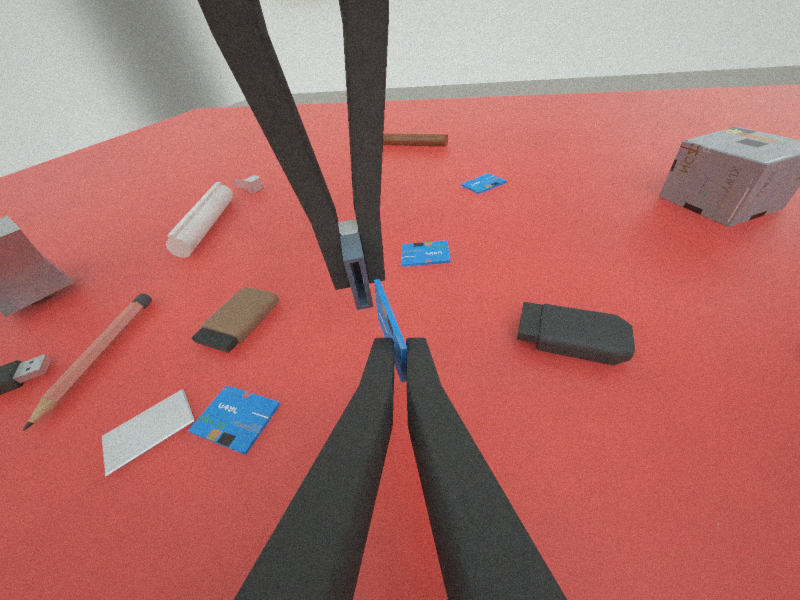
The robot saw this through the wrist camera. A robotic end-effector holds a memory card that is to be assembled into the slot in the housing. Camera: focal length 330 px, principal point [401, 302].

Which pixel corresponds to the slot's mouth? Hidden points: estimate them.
[359, 286]
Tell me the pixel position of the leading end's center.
[378, 299]
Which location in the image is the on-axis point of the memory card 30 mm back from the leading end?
[402, 362]
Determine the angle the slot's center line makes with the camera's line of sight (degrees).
48°
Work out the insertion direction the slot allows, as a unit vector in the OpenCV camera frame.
[-0.20, -0.76, 0.61]
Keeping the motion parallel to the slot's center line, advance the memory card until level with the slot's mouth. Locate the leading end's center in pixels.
[377, 295]
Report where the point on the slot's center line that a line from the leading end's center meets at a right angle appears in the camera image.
[360, 289]
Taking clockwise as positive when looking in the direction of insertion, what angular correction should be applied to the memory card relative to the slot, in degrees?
-3°
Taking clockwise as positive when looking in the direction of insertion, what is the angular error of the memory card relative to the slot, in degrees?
3°
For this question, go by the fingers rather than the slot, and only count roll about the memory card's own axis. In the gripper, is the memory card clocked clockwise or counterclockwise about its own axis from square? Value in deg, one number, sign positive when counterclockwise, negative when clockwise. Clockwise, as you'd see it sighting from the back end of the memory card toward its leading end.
0
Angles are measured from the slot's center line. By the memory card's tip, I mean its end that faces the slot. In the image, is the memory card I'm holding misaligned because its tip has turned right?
No
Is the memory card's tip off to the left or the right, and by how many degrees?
The left, 7°
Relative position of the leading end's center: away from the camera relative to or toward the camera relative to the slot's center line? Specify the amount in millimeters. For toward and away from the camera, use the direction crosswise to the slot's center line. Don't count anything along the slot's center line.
away, 8 mm
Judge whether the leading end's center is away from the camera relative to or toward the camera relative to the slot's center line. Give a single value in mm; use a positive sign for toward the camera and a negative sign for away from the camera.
-8
